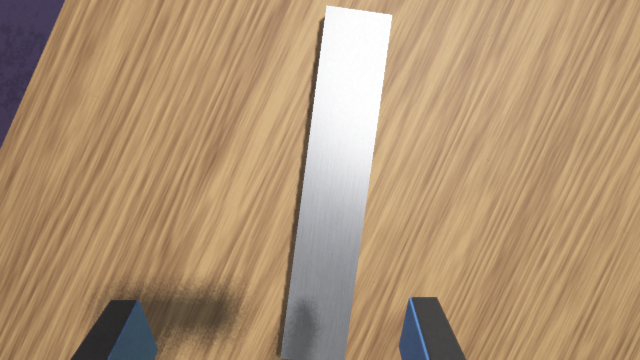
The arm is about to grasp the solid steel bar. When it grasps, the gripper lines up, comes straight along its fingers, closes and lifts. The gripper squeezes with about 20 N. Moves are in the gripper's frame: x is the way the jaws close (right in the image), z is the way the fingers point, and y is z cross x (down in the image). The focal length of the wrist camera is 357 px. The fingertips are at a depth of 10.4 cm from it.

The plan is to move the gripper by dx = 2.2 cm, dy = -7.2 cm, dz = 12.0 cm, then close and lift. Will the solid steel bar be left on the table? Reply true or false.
true

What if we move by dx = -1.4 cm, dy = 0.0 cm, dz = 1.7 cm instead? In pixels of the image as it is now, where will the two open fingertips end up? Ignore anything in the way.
(125, 280) and (349, 278)

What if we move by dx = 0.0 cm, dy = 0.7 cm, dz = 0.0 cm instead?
(154, 340) and (400, 336)

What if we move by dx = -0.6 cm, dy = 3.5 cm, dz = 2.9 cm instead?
(183, 318) and (362, 316)

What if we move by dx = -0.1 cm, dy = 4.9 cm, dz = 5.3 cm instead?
(213, 293) and (364, 291)
